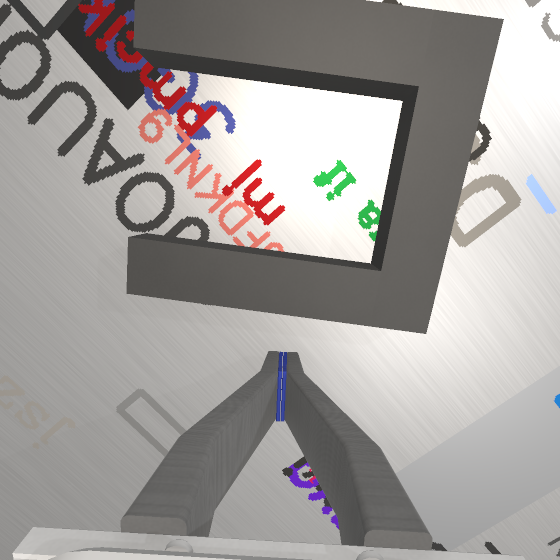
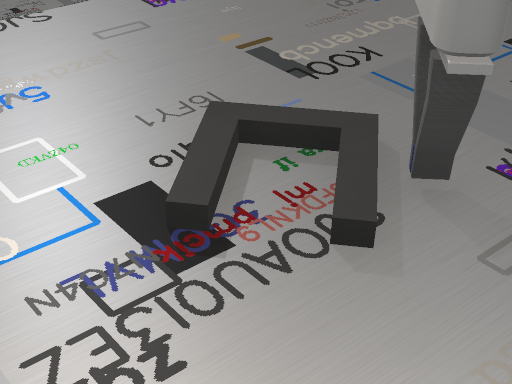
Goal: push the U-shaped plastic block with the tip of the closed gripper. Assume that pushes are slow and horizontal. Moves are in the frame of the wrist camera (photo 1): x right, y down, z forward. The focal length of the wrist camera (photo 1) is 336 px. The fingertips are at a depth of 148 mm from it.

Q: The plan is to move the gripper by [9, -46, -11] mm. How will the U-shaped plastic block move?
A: It slides along with almost no turn.
